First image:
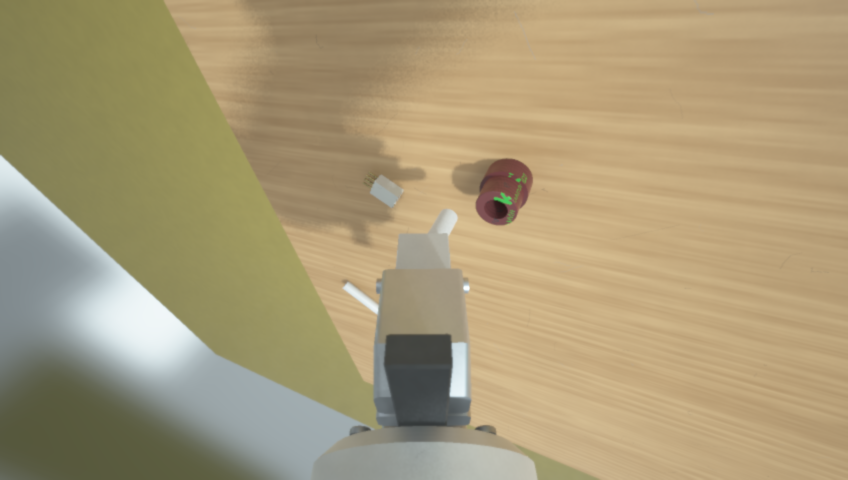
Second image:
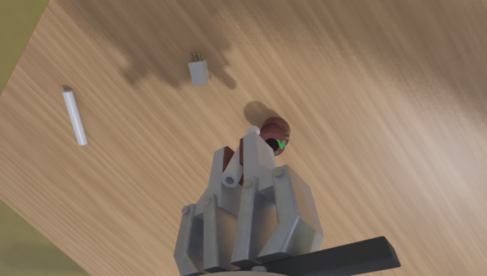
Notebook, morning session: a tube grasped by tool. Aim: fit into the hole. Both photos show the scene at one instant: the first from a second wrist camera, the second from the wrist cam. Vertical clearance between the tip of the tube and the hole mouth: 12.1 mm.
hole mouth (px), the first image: (495, 209)
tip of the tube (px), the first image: (448, 216)
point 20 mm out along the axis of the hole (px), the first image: (483, 237)
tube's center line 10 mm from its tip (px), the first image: (440, 229)
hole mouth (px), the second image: (271, 145)
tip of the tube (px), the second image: (253, 131)
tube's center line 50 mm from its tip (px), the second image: (233, 172)
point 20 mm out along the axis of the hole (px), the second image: (267, 158)
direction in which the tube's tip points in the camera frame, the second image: [0.24, -0.44, 0.87]
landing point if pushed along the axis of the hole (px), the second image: (256, 124)
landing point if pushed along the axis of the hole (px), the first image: (457, 200)
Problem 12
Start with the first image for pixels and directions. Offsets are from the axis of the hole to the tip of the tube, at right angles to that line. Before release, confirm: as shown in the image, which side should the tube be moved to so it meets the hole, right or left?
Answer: Right
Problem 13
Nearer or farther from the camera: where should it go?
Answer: nearer
